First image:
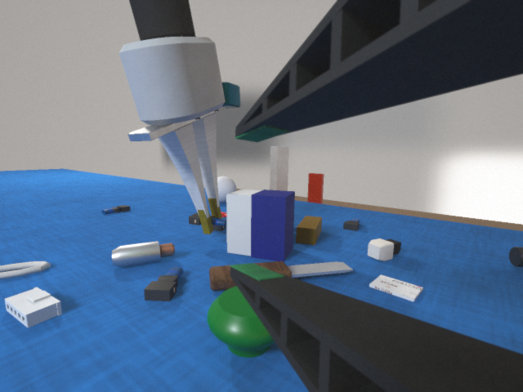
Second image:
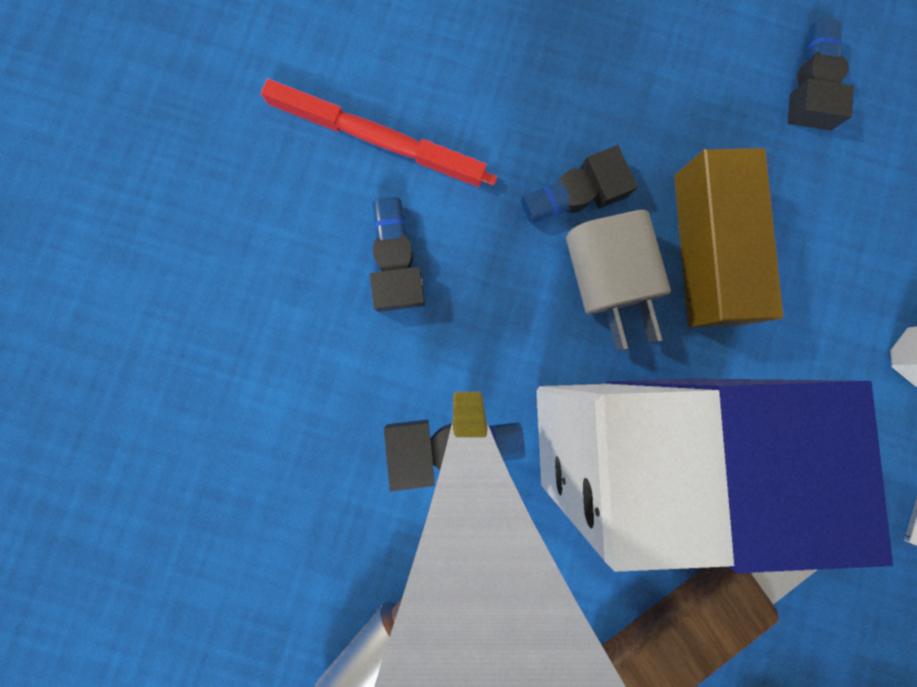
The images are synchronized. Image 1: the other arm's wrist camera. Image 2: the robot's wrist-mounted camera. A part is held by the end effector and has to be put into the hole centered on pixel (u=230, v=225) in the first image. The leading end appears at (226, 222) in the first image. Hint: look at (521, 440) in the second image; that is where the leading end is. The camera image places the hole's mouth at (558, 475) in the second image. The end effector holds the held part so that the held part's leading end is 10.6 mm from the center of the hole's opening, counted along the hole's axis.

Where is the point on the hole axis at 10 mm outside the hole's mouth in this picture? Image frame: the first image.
(222, 224)

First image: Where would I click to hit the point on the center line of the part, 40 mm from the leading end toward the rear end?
(193, 218)

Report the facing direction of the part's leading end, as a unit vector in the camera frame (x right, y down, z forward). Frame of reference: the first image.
[0.96, 0.11, -0.25]

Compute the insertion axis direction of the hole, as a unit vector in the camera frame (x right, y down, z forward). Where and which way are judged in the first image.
[0.94, 0.07, -0.33]

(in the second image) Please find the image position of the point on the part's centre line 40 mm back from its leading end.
(391, 456)

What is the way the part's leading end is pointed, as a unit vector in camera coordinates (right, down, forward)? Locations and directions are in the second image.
[0.99, -0.10, 0.09]

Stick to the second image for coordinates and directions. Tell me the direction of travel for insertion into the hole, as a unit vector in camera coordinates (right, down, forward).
[1.00, -0.03, 0.03]

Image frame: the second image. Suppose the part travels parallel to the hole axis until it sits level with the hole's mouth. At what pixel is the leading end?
(555, 438)

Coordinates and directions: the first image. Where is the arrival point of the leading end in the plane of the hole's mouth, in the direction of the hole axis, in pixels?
(235, 223)

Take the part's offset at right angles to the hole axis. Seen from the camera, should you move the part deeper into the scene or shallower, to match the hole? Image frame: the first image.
Shallower

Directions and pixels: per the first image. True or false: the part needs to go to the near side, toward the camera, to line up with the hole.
True

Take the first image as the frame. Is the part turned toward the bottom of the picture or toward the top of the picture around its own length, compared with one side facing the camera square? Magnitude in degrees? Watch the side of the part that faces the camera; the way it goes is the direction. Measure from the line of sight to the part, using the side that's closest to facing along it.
Can't tell exactly from this view: somewhere between 7 degrees down and 53 degrees down. A closer look or another angle would help.

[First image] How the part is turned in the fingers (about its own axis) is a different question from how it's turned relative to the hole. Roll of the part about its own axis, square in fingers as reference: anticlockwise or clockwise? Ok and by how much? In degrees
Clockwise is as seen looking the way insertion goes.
Anticlockwise, 17 degrees

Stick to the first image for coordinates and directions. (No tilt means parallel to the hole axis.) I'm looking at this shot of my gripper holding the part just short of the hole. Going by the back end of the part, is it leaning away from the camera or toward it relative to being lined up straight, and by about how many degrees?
Toward the camera, 5°
